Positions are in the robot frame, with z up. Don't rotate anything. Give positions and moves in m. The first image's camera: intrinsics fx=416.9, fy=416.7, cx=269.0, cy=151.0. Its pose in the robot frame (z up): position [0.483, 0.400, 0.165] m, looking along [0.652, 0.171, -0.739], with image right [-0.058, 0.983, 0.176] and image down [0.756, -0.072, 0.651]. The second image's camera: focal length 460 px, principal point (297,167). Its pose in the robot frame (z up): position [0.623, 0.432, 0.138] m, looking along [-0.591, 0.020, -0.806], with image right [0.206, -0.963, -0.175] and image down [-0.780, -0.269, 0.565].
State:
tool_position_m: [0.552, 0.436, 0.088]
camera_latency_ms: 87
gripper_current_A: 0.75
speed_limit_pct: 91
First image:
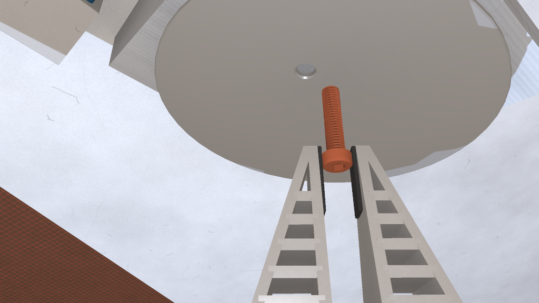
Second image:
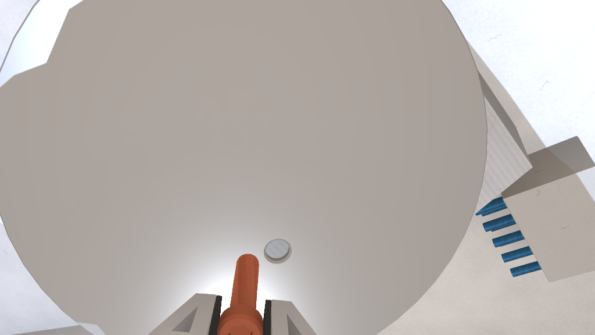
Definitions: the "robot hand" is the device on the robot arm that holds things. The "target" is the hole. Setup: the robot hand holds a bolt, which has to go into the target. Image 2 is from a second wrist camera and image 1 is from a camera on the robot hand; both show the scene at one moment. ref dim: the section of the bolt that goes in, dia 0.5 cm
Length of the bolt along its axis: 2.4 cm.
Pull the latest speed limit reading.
91%
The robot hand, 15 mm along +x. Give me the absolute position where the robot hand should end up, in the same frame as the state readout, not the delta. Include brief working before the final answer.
Now at [0.552, 0.436, 0.088]
Move by [0.015, 0.000, 0.000]
x: 0.552 + 0.015 = 0.567
y: 0.436 + 0.000 = 0.436
z: 0.088 + 0.000 = 0.088
Answer: [0.567, 0.436, 0.088]
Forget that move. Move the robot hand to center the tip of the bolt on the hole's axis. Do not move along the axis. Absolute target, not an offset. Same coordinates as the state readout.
[0.552, 0.429, 0.086]
